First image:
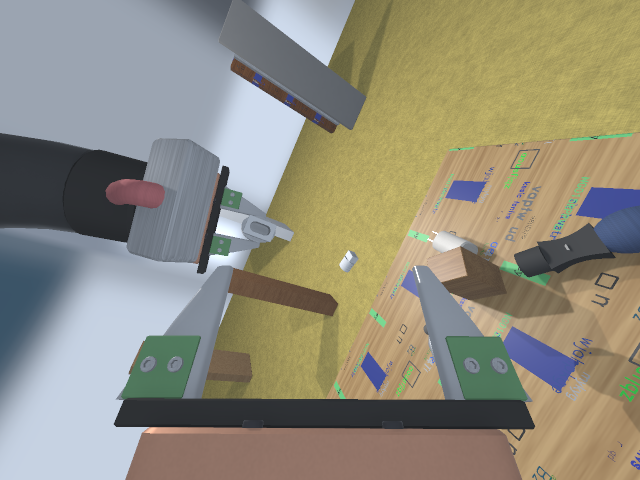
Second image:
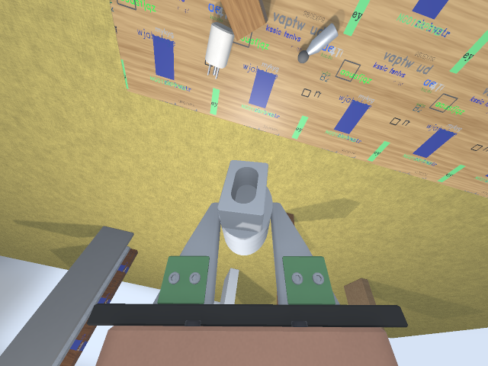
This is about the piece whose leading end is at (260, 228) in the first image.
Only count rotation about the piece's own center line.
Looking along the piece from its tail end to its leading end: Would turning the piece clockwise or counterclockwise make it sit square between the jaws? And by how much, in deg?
Clockwise, 8°
